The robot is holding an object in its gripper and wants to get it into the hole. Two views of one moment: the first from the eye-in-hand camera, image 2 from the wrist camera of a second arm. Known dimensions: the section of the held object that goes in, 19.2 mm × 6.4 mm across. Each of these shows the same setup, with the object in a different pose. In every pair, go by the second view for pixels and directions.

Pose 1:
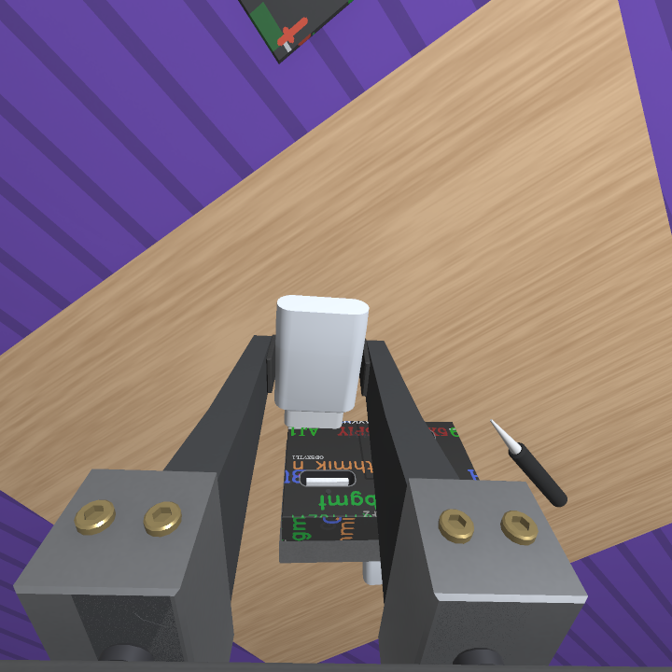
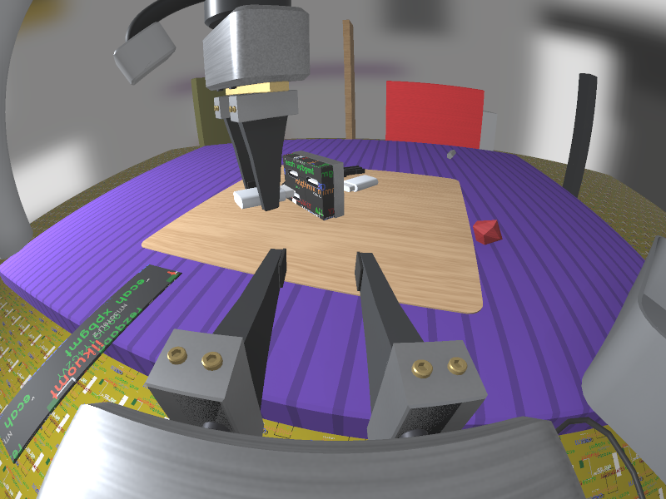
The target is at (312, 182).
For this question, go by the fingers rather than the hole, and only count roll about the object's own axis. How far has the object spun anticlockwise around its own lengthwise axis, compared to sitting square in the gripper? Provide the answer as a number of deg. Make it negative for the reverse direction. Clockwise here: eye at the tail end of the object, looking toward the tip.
2
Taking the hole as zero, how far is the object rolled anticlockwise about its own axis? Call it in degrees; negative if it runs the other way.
0

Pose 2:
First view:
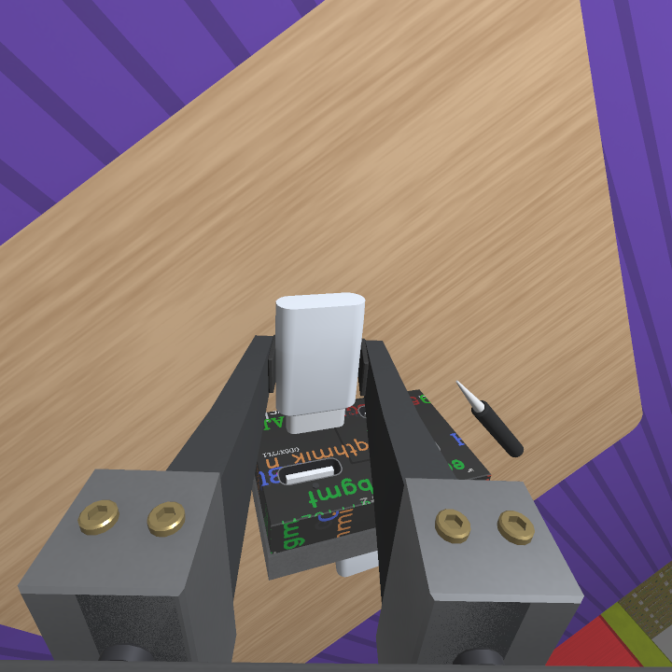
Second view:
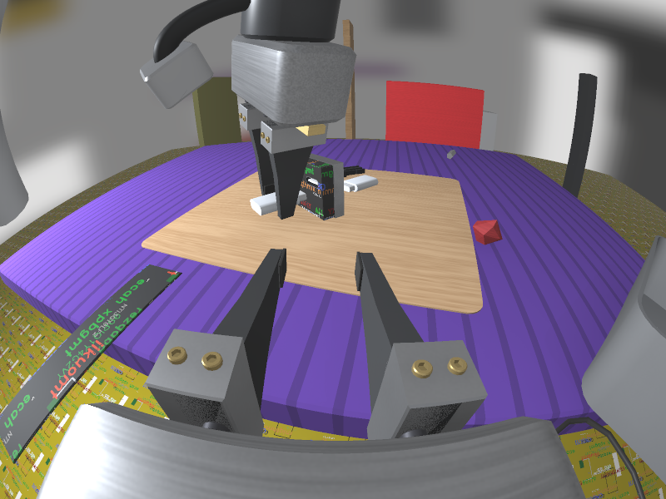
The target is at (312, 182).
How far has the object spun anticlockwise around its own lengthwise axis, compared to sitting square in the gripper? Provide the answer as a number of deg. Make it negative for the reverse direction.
17
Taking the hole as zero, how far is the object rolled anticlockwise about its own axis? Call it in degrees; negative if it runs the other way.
-1

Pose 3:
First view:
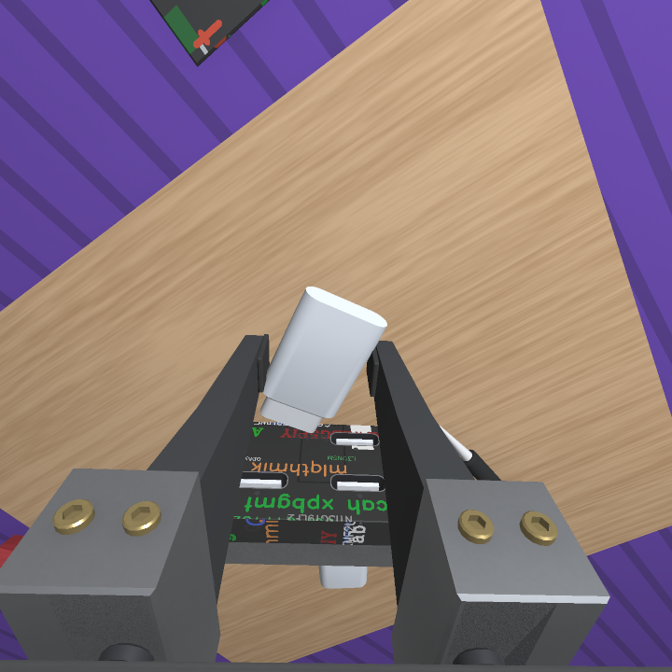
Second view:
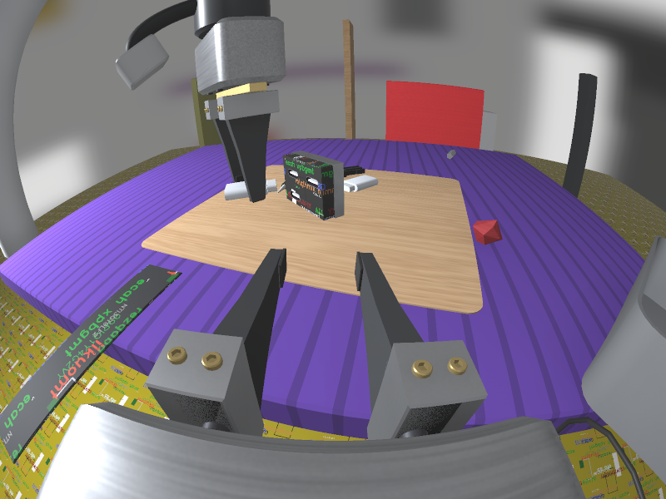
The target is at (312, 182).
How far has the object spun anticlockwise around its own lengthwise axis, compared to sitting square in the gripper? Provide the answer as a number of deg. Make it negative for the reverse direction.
0
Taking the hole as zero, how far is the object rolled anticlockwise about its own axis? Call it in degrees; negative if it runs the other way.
0

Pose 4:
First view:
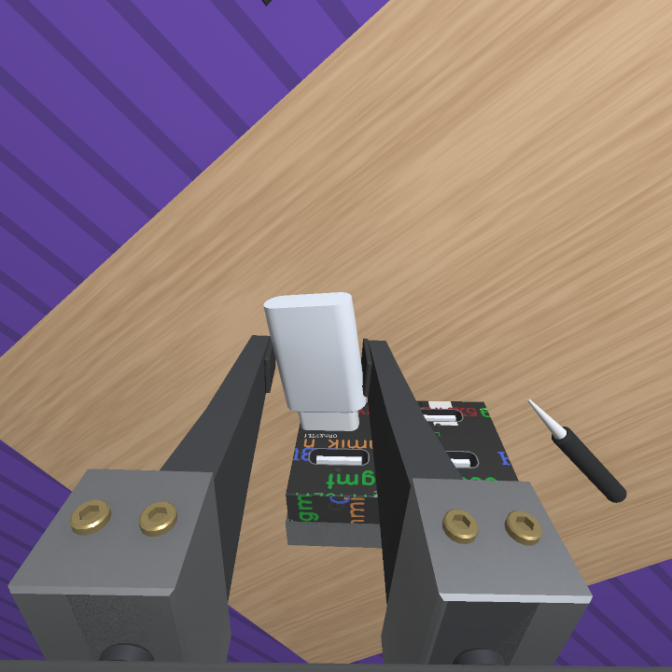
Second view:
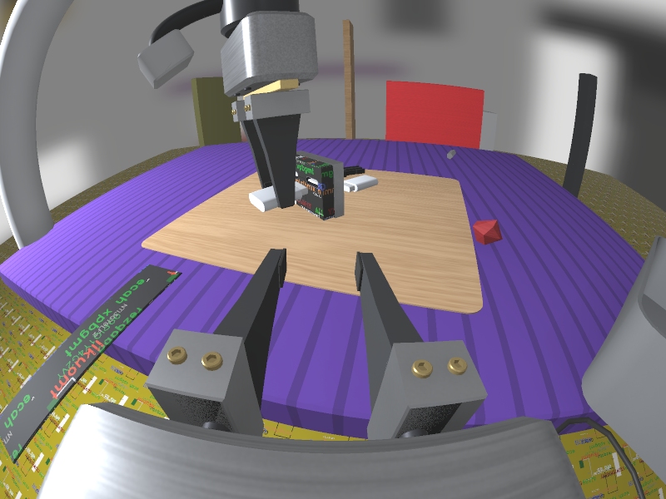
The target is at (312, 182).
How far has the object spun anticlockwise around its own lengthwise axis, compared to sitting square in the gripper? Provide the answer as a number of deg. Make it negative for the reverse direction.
-13
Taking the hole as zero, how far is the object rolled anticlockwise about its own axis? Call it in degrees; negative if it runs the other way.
-9

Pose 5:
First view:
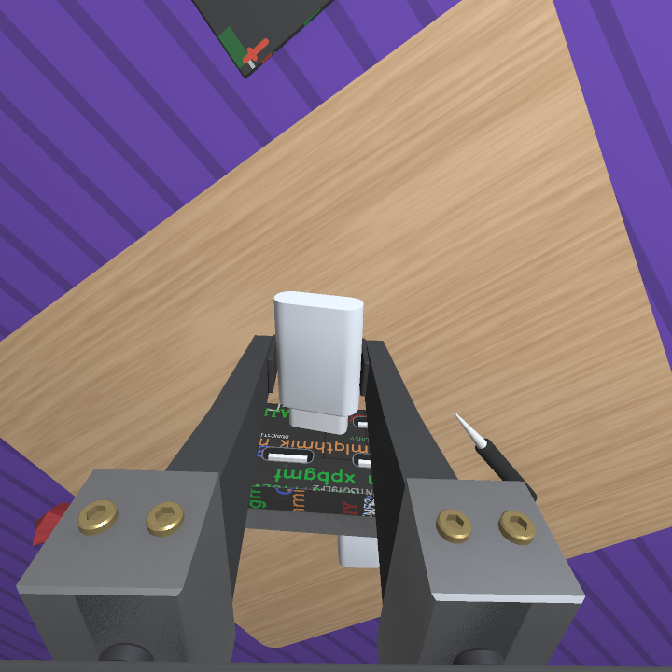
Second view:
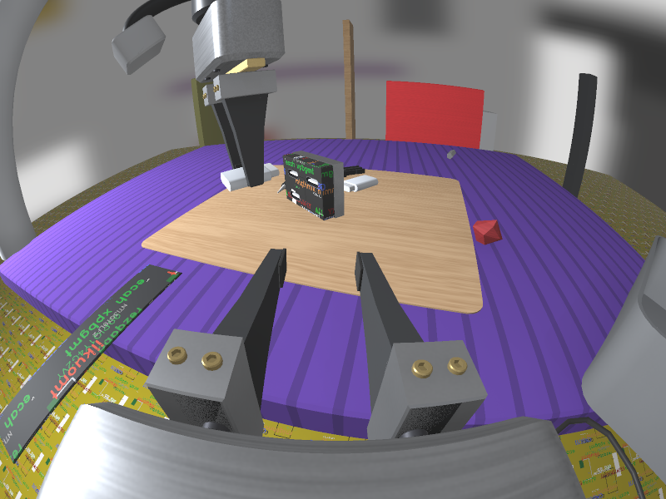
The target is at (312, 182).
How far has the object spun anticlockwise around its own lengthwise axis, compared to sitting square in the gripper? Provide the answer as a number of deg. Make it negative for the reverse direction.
-14
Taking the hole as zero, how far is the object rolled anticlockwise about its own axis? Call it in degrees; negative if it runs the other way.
-11

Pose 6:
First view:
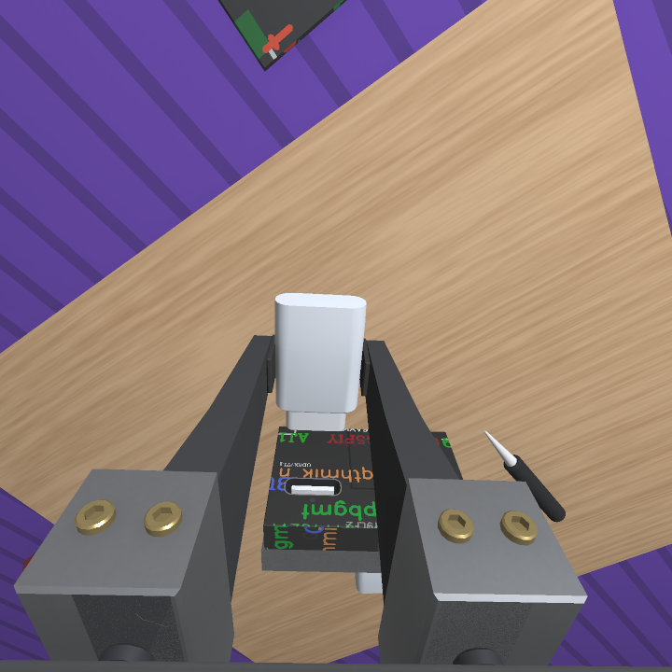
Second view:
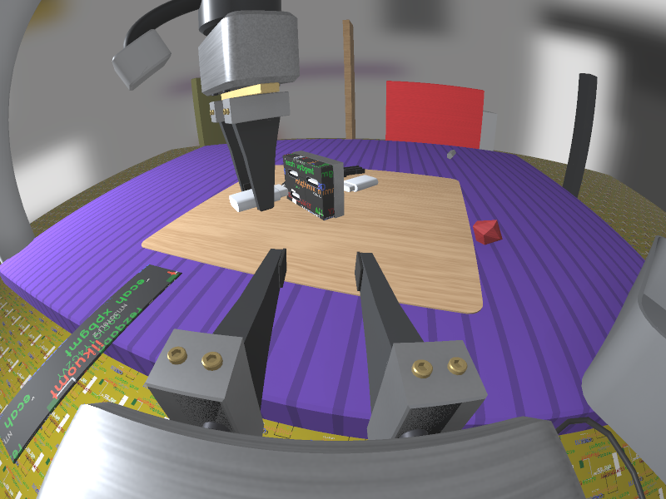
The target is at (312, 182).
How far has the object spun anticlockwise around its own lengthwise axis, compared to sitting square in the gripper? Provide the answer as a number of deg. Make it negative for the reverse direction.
0
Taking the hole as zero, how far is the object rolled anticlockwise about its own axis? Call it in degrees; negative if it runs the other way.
0
